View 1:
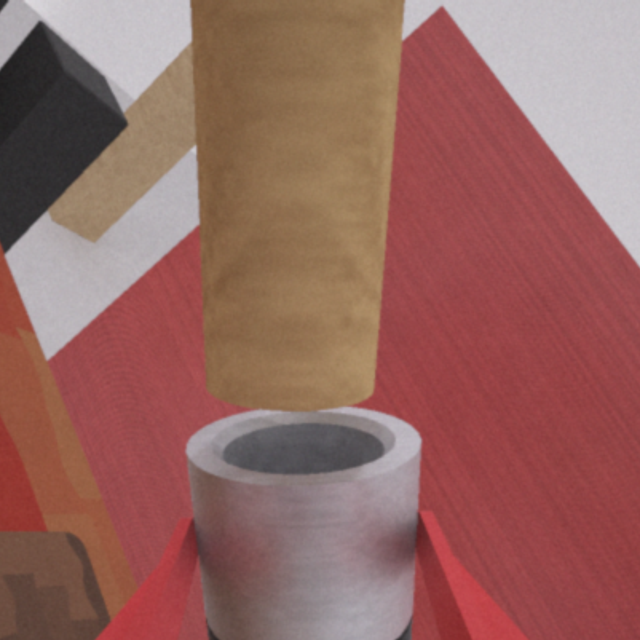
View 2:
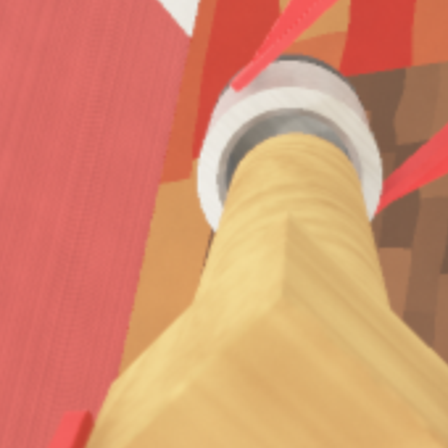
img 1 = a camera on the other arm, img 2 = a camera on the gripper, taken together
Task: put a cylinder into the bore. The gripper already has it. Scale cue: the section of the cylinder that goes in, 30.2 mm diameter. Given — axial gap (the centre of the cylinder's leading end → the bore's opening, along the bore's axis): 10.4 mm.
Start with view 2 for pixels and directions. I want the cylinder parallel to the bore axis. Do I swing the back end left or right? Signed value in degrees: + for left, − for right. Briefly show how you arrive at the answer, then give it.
Tip at (295, 200)
50 mm back along its center line: (293, 265)
If it were straight, that would be at (298, 281)
The difference has a component of 5.1 px left
At about 5.53 px/mm, that's 5.1 / 5.53 = 0.9 mm
Its back end leans asin(0.9 / 50) = 1° that way, so its tip points right
Final answer: -1
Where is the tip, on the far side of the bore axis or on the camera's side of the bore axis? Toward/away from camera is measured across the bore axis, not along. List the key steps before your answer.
View 2: tip at (295, 200), bore at (289, 181)
View 1: tip at (289, 384), bore at (302, 438)
Let g be the gap along the axis, d the offset away from view 2's camera, and s the offset to the right in view 2
s ≈ 1.3 mm
In view 2 it looks 4.3 mm out along the axis: 0.27 g + 0.96 d - 0.01 s = 4.3
In view 1 it looks 9.8 mm out along the axis: 0.94 g + 0.22 d - 0.25 s = 9.8
Solving: g = 10.4 mm, d = 1.6 mm
Final answer: Far side
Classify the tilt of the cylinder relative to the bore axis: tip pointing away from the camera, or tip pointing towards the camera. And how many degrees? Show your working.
Tip at (295, 200)
50 mm back along its center line: (293, 265)
If it were straight, that would be at (298, 281)
The difference has a component of 16.5 px towards the camera
At about 5.18 px/mm, that's 16.5 / 5.18 = 3.2 mm
Its back end leans asin(3.2 / 50) = 4° that way, so its tip points away from the camera
Final answer: Away, 4 deg
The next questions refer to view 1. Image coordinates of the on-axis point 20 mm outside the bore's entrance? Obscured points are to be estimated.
(299, 330)
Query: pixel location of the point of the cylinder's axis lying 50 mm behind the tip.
(296, 51)
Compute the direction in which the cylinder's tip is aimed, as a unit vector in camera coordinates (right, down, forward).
[-0.02, 0.91, 0.42]
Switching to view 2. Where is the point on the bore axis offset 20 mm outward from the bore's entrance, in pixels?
(290, 207)
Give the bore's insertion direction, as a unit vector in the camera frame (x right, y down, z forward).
[0.02, -0.45, 0.89]
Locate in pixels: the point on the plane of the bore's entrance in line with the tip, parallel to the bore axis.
(295, 187)
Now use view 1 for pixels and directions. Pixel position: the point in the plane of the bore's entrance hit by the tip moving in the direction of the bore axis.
(292, 438)
